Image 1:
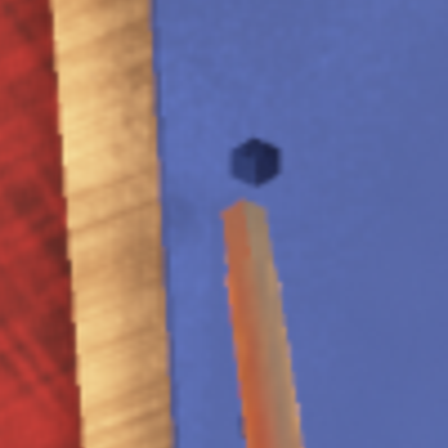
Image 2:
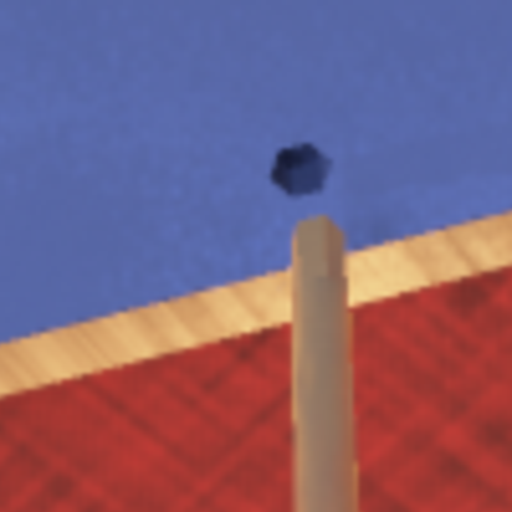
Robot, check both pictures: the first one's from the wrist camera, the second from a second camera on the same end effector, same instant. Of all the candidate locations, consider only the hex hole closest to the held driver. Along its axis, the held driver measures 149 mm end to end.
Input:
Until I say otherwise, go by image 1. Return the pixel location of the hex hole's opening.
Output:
[255, 162]

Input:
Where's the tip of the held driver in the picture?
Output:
[244, 219]

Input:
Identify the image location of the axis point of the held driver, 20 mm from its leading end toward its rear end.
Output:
[261, 344]

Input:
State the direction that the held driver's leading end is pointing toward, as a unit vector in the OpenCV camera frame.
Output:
[-0.04, -0.55, 0.84]

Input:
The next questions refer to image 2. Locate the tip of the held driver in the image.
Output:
[317, 237]

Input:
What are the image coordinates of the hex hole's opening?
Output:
[300, 170]

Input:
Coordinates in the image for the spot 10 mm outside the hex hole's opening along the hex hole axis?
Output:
[309, 237]

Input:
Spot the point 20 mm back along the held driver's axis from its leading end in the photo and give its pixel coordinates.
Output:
[322, 372]

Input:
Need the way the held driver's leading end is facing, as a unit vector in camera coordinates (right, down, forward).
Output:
[0.04, -0.51, 0.86]

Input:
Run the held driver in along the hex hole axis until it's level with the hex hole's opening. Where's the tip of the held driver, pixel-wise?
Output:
[309, 180]

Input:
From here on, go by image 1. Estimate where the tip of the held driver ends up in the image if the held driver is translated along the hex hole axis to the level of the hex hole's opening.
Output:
[243, 167]

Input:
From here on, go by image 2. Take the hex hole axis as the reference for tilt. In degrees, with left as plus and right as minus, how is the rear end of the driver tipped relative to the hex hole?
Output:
+2°

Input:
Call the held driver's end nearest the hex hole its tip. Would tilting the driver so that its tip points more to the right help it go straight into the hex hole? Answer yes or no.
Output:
no

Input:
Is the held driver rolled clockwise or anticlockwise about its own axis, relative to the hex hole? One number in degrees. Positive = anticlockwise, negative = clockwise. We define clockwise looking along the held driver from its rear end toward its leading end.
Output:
1

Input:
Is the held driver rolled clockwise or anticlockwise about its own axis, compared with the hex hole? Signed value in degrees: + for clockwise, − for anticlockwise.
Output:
-1

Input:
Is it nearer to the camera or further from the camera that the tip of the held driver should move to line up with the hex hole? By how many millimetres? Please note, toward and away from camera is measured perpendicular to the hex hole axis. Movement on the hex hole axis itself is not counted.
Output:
0.9 mm nearer

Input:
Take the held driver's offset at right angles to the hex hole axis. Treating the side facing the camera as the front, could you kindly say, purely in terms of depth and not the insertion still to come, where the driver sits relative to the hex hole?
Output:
Behind it

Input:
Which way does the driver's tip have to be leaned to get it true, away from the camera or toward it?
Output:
Toward
